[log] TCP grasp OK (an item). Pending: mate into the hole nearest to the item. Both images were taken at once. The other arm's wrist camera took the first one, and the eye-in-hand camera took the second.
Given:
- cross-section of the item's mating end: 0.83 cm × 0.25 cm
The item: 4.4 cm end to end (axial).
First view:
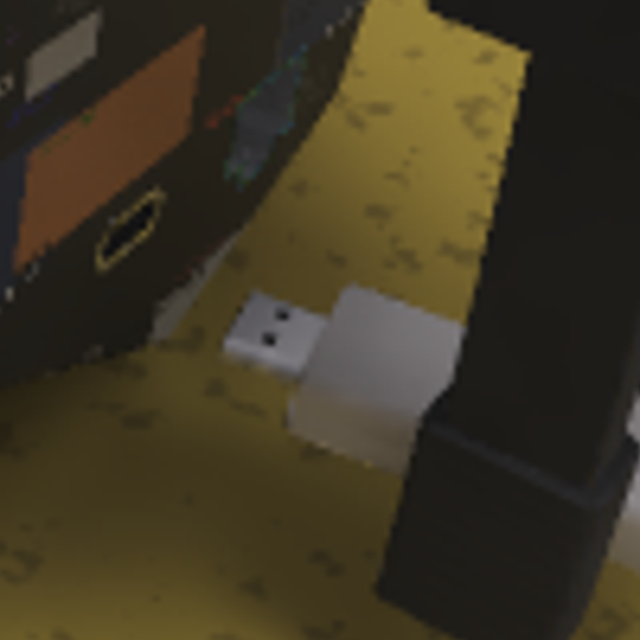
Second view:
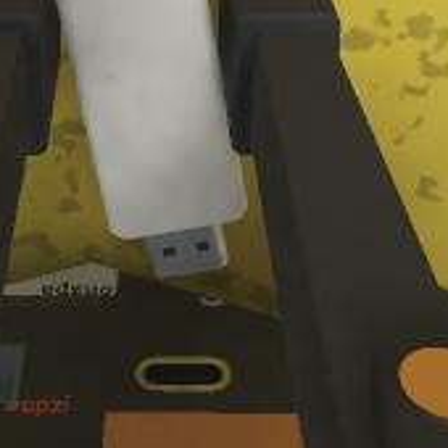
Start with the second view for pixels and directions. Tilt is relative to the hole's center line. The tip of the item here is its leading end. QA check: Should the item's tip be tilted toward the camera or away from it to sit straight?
The tip should be tilted 3° away from the camera.
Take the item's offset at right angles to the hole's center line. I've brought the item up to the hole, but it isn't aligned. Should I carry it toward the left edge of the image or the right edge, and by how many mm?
The left edge, 1.0 mm
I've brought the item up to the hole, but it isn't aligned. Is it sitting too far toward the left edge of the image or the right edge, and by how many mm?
The right edge, 1.0 mm
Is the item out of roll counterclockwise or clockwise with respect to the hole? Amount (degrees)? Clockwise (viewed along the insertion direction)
2° counterclockwise
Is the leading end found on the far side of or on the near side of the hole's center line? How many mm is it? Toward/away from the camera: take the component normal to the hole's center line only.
3.6 mm to the far side
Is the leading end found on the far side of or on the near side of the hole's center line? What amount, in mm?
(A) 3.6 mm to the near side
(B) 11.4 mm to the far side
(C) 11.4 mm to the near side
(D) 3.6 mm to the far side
D
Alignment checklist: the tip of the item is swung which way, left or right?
right
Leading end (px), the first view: (235, 324)
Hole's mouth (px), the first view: (129, 229)
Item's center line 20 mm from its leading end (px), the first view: (466, 413)
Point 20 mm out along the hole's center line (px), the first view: (345, 326)
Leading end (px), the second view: (191, 267)
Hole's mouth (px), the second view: (183, 374)
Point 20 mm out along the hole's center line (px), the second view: (180, 221)
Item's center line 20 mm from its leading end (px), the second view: (155, 105)
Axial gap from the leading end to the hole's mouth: 11.2 mm
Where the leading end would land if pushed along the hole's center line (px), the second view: (192, 349)
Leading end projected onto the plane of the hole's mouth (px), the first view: (117, 270)
